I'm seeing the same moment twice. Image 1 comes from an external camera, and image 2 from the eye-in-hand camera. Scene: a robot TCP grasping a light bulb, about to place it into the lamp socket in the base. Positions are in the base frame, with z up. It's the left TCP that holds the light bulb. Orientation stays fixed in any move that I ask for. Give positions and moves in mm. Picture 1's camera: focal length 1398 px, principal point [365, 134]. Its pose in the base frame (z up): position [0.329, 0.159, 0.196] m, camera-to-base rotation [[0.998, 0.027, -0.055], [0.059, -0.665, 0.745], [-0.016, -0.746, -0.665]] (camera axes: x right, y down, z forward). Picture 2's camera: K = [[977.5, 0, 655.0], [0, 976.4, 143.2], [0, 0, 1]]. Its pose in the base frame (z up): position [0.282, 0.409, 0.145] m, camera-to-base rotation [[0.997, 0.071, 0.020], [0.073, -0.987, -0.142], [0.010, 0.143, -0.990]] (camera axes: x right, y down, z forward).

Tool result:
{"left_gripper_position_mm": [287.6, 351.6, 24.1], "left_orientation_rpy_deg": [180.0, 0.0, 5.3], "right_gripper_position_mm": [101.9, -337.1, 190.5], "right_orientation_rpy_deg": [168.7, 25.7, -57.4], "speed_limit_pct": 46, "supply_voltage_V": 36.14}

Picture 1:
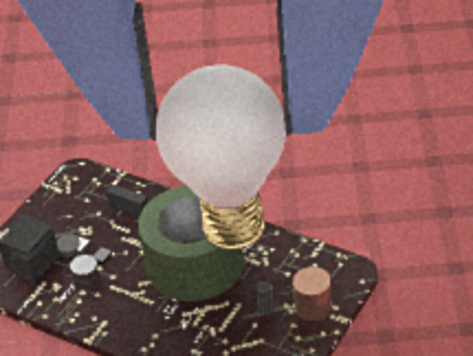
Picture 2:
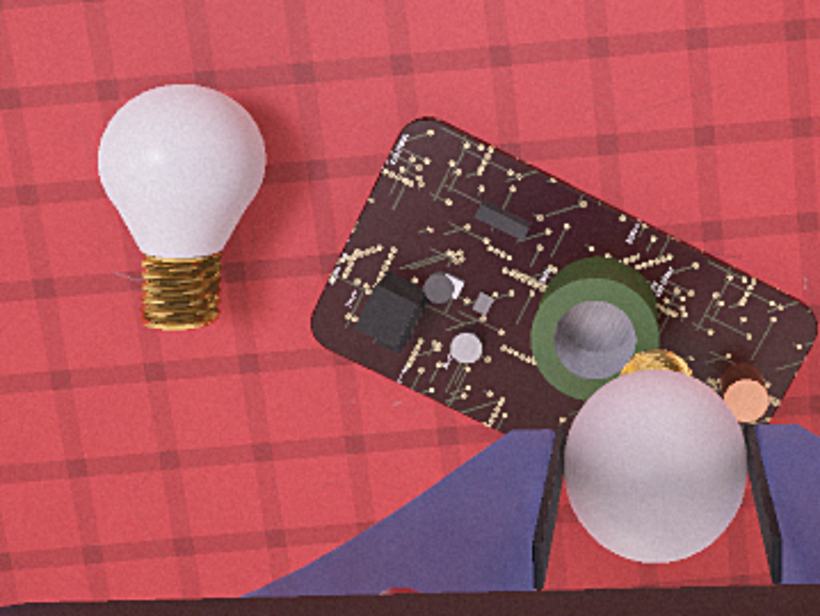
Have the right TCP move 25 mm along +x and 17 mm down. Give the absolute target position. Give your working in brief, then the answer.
Now at [101.9, -337.1, 190.5]
Move by [25.0, 0.0, -17.0]
x: 101.9 + 25.0 = 126.9
y: -337.1 + 0.0 = -337.1
z: 190.5 - 17.0 = 173.5
Answer: [126.9, -337.1, 173.5]
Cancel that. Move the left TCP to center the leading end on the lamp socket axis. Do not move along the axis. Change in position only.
[-10.1, 5.2, 0.0]
